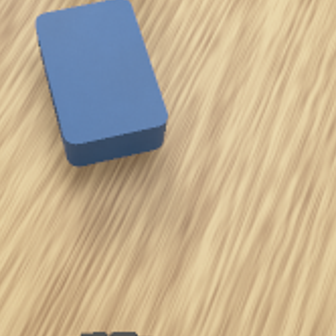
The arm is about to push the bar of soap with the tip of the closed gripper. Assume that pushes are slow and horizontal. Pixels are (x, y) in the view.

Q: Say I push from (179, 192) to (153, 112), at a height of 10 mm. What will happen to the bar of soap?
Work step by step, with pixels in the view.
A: In the view, it goes mostly up.
The center of mass is at (99, 81).
The push's line passes right of the center of mass.
Pushing up, right of the center of mass, turns it counterclockwise.
Answer: It slides, and turns counterclockwise by about 10° (seen from above).
